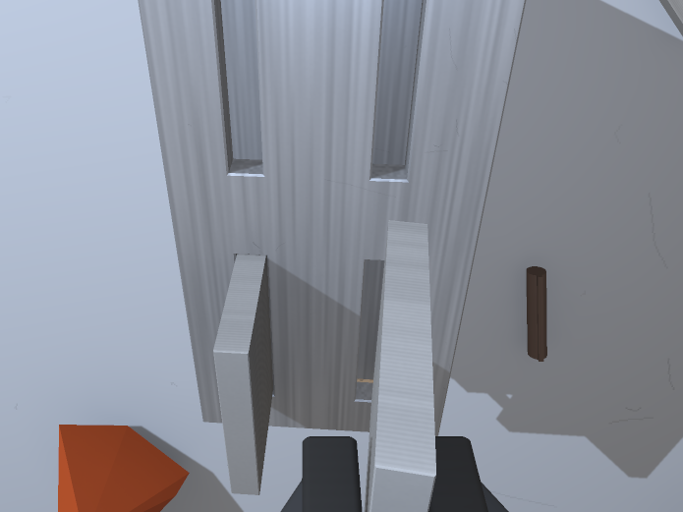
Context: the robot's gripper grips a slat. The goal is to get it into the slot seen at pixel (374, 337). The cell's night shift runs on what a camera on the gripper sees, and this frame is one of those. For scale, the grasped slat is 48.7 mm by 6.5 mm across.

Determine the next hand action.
Swing the slat's tail end 5 degrees to the right, pivoting on its leading end. Shift the slat 4.8 mm to the left and 25.1 mm away from the viewer. Then guide it straight in.
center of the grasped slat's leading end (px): [396, 321]
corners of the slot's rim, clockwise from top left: [365, 260], [397, 262], [382, 402], [355, 400]
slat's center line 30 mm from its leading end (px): [391, 481]
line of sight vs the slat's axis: 48 degrees
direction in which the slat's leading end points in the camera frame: [0.16, -0.50, 0.85]
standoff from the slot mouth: 17.1 mm
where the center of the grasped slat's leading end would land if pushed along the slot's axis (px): [390, 258]
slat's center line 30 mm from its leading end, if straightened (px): [411, 484]
